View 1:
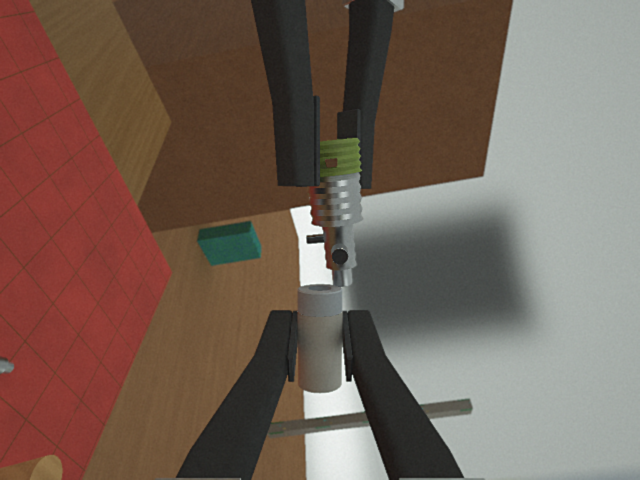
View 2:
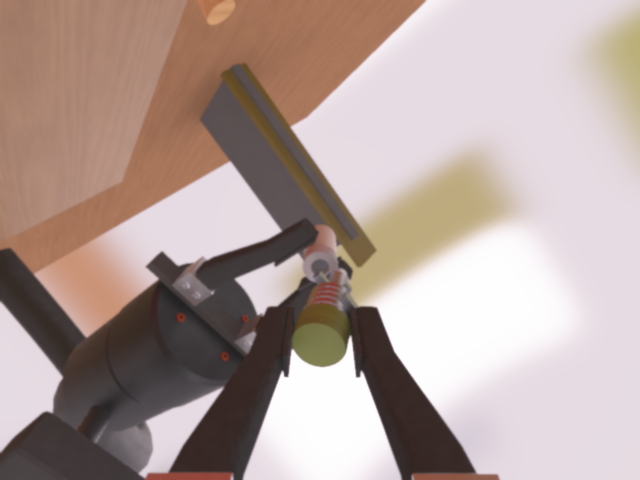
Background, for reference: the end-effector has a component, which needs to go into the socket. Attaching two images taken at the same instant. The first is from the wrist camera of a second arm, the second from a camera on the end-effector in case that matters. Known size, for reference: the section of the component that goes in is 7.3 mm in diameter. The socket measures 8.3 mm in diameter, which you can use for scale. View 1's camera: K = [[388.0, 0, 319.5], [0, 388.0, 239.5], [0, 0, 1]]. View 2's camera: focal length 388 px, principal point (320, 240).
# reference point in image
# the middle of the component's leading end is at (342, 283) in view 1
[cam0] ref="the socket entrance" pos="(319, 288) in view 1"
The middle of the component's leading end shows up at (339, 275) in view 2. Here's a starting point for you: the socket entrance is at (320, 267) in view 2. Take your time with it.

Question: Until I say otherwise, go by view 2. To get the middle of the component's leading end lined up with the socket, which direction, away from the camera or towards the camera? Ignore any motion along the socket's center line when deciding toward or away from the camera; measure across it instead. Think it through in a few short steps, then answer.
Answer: View 2: leading end at (339, 275), socket at (320, 267)
View 1: leading end at (342, 283), socket at (319, 288)
Let g be the gap along the axis, d the offset away from view 2's camera, and s the offset to the right in view 2
s ≈ 8.6 mm
In view 2 it looks 3.4 mm out along the axis: 0.44 g + 0.9 d - 0.05 s = 3.4
In view 1 it looks 1.7 mm out along the axis: 0.98 g - 0.13 d + 0.17 s = 1.7
Solving: g = 0.8 mm, d = 3.9 mm
=> towards
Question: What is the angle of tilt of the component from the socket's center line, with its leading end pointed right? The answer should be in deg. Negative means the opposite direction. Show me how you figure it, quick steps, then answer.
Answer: Leading end at (339, 275)
50 mm back along its center line: (318, 344)
If it were straight, that would be at (345, 343)
The difference has a component of 26.9 px left
At about 2.97 px/mm, that's 26.9 / 2.97 = 9.1 mm
Its tail end leans asin(9.1 / 50) = 10° that way, so its leading end points right
=> 10
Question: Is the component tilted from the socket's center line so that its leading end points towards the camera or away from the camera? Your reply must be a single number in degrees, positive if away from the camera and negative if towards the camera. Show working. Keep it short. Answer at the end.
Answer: Leading end at (339, 275)
50 mm back along its center line: (318, 344)
If it were straight, that would be at (345, 343)
The difference has a component of 1.6 px away from the camera
At about 2.46 px/mm, that's 1.6 / 2.46 = 0.7 mm
Its tail end leans asin(0.7 / 50) = 1° that way, so its leading end points towards the camera
=> -1
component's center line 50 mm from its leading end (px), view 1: (329, 143)
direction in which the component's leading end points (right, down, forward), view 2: [0.19, -0.39, 0.90]
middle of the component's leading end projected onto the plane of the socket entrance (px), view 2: (339, 274)
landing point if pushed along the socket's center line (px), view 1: (342, 285)
